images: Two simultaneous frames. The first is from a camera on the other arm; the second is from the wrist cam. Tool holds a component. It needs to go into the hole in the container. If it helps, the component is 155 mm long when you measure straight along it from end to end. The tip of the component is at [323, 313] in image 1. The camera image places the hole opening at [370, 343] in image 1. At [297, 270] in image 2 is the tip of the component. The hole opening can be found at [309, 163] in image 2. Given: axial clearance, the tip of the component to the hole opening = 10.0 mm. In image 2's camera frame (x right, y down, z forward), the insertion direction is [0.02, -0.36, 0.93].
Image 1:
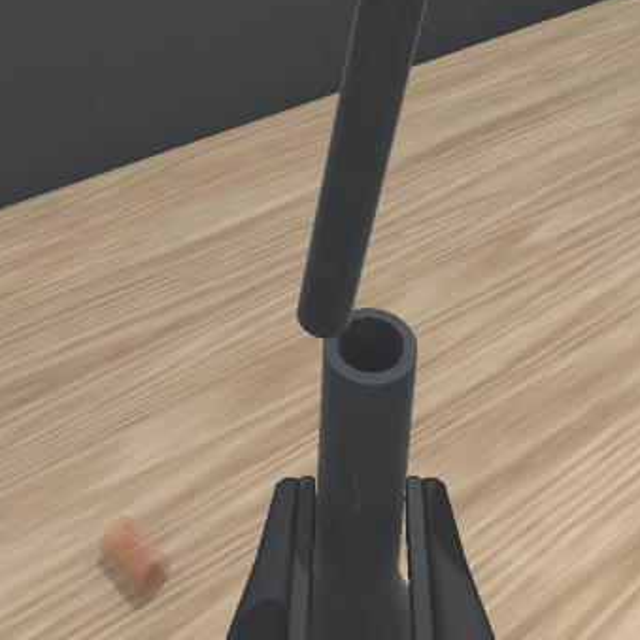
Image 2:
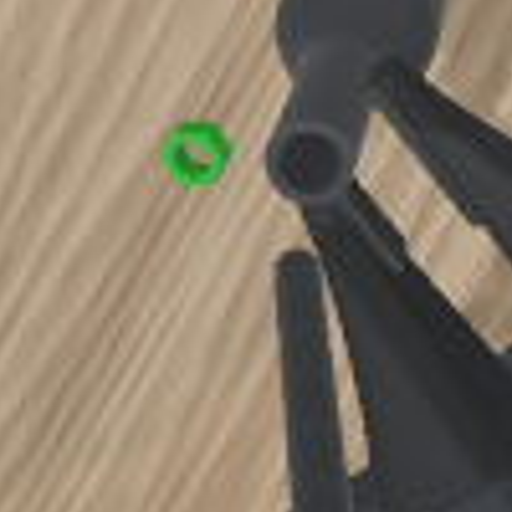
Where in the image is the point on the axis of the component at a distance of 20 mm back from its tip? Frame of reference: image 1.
[361, 141]

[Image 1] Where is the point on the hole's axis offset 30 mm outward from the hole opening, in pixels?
[387, 89]

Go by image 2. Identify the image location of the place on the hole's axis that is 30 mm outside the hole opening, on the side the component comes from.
[269, 275]

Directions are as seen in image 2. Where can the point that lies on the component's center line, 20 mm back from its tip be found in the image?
[306, 360]

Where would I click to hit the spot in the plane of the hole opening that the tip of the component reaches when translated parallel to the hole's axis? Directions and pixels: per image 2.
[308, 233]

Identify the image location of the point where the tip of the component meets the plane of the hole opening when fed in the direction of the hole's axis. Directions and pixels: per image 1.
[319, 398]

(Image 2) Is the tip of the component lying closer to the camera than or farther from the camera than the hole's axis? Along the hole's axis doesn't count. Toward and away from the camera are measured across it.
Farther

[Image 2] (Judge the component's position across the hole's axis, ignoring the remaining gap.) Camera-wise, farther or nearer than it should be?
Farther

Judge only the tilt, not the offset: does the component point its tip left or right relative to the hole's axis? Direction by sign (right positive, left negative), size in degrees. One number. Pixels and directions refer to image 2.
-10

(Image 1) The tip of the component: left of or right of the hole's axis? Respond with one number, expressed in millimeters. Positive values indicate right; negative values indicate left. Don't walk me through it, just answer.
-4.9

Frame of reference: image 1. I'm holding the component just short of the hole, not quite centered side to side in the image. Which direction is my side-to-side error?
Leftward.
